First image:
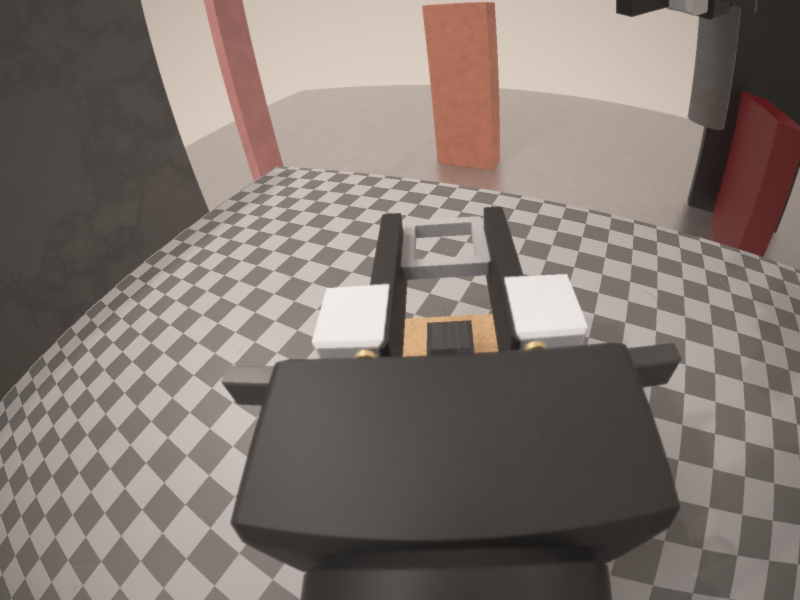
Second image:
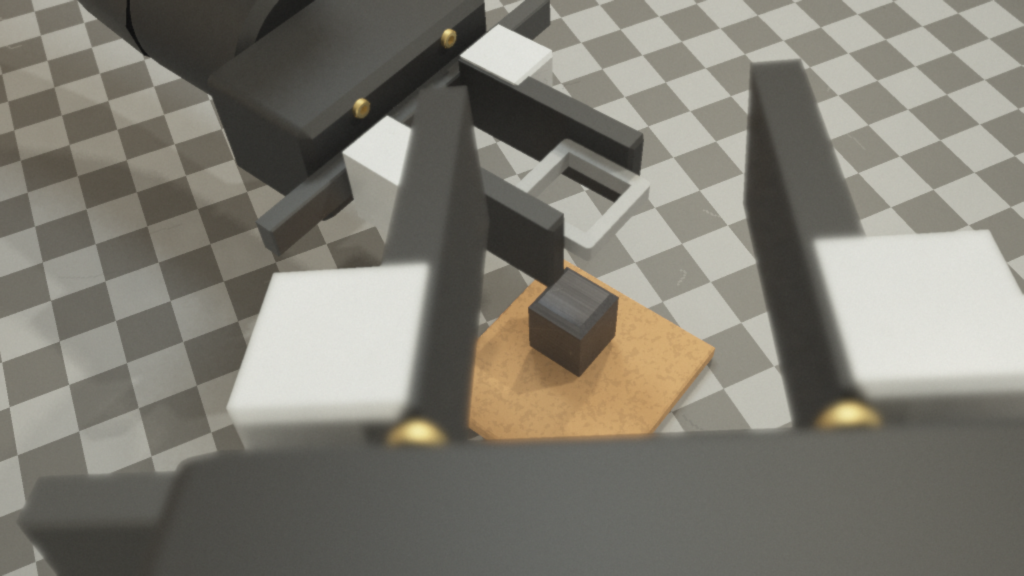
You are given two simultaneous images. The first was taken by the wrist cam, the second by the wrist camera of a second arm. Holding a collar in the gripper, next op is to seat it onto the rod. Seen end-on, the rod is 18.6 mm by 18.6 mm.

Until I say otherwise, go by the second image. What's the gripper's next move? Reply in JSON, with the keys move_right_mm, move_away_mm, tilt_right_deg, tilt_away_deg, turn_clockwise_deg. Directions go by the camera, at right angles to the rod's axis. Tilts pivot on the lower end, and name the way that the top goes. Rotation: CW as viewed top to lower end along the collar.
{"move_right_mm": -0.1, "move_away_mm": 0.1, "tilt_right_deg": 0, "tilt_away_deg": 0, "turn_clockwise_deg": 0}
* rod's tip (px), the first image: [449, 334]
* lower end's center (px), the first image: [445, 252]
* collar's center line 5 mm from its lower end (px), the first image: [444, 240]
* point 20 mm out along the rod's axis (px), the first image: [447, 297]
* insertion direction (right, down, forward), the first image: [0.12, 0.74, 0.66]
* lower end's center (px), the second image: [576, 205]
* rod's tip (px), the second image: [573, 298]
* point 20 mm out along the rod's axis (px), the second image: [574, 254]
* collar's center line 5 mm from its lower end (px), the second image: [577, 191]
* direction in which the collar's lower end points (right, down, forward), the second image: [0.03, 0.60, 0.80]
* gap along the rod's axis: 39.8 mm
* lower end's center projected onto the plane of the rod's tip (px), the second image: [574, 298]
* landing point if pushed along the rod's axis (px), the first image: [449, 334]
